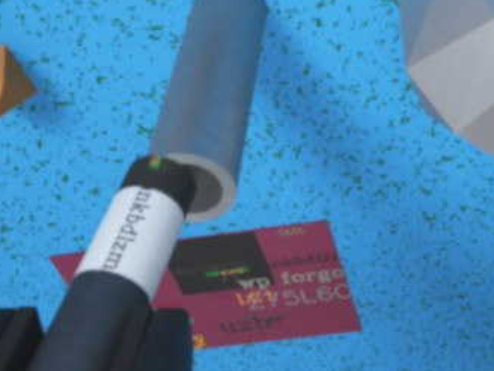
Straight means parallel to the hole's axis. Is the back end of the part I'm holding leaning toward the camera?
No.

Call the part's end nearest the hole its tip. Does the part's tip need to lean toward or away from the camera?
It needs to lean away from the camera.

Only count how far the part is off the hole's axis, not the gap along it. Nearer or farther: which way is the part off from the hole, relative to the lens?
Nearer

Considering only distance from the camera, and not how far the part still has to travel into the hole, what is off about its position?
It is too close to the camera

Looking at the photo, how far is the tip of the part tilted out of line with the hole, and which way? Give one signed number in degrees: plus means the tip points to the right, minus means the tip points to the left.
7°

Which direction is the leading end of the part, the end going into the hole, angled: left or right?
right

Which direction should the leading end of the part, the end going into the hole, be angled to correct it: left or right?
left

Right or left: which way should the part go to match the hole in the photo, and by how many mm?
Right, 4 mm

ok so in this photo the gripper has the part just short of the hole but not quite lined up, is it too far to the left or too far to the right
too far to the left
